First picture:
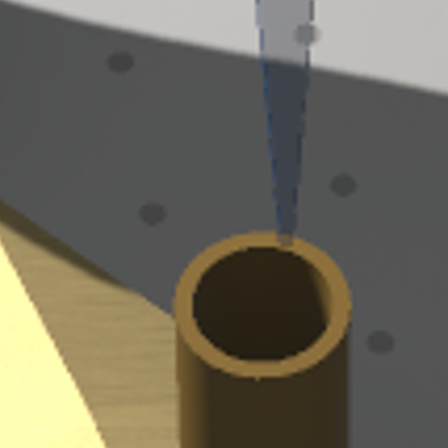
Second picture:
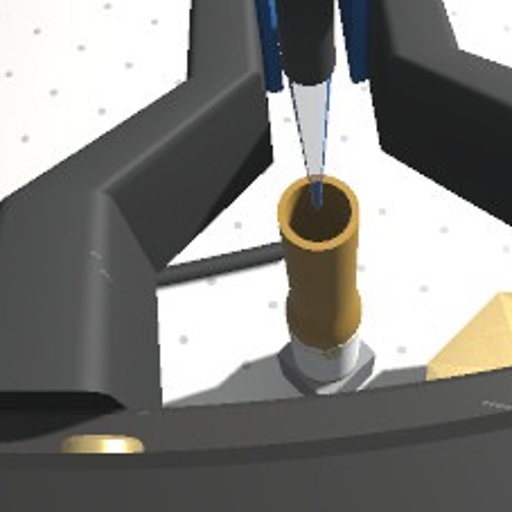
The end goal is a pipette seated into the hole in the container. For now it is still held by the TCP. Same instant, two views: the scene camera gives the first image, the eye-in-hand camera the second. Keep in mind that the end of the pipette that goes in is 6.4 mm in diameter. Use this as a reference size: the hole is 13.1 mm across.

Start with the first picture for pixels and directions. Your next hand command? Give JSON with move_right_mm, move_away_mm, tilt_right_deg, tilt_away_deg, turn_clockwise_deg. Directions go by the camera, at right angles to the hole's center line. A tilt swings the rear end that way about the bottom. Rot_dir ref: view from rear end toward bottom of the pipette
{"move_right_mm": -2.2, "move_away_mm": -1.3, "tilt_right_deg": 0, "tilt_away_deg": 0, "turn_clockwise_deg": 0}
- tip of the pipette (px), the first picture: (286, 240)
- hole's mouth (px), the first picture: (262, 304)
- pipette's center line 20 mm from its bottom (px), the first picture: (285, 110)
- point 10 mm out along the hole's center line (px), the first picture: (261, 242)
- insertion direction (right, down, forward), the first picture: [-0.01, 0.57, 0.82]
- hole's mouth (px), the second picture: (318, 211)
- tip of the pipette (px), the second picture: (317, 207)
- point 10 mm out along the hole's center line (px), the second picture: (317, 191)
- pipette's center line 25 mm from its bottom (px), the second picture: (313, 146)
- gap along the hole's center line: 8 mm
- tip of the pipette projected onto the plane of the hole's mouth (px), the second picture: (318, 223)
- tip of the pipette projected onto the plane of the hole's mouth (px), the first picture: (286, 292)
